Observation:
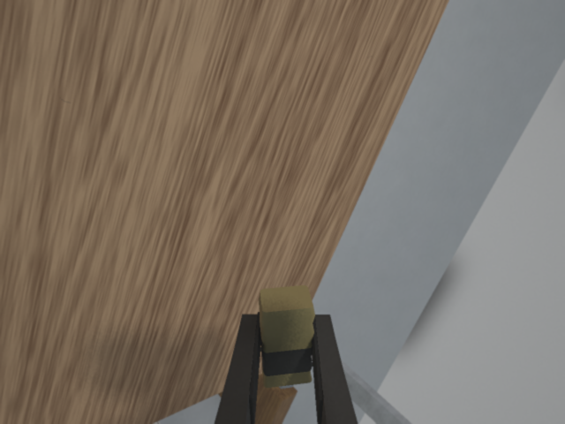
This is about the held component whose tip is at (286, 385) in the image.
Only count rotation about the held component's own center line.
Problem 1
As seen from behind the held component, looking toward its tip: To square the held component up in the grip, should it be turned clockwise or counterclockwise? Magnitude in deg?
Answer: Clockwise, 8°

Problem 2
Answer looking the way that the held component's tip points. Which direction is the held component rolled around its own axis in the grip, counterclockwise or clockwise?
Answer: Counterclockwise
